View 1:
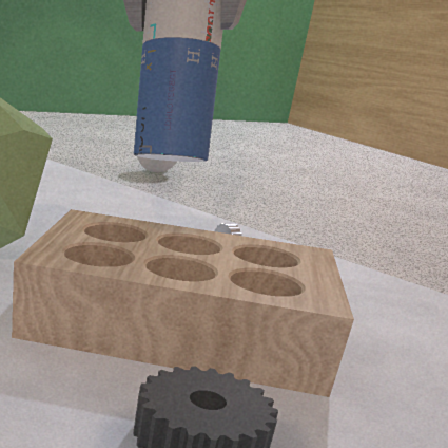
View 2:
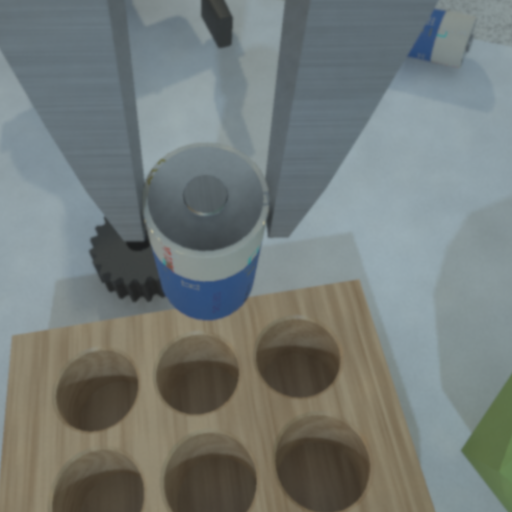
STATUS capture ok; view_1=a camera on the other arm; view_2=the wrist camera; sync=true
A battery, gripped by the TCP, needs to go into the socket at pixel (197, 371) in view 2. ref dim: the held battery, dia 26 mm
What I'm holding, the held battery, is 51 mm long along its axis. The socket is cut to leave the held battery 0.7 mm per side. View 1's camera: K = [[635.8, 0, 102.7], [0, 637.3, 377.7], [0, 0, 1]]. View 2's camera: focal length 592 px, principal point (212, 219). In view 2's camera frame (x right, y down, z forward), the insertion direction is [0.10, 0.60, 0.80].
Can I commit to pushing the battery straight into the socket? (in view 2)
Not yet. Tilt the battery's tail end 2° left and 14° to the far side, pivoting on its tip. Shift the battery 10.0 mm left and 8.7 mm to the near side. Then slide it straight in.
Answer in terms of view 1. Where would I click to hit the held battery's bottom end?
(170, 158)
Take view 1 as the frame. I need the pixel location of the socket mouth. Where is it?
(180, 267)
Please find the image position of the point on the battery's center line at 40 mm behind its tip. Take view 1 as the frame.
(183, 31)
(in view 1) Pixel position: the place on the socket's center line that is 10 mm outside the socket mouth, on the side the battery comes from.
(184, 242)
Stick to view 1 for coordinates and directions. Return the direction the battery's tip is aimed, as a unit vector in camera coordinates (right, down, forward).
[-0.08, 0.96, 0.26]
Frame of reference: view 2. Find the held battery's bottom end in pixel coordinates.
(207, 275)
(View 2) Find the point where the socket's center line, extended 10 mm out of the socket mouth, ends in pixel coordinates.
(193, 359)
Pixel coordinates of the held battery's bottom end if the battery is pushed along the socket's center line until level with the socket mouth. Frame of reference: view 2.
(220, 340)
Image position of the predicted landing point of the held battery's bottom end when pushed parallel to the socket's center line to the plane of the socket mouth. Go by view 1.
(154, 271)
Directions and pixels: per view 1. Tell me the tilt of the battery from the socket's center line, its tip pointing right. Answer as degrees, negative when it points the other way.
+3
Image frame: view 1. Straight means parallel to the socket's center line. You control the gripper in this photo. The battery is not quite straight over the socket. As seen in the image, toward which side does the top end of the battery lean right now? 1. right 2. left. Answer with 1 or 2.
2
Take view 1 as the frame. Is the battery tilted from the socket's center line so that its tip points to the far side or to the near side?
Near side
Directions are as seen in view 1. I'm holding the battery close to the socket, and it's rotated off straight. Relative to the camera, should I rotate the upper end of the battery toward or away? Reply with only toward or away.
toward
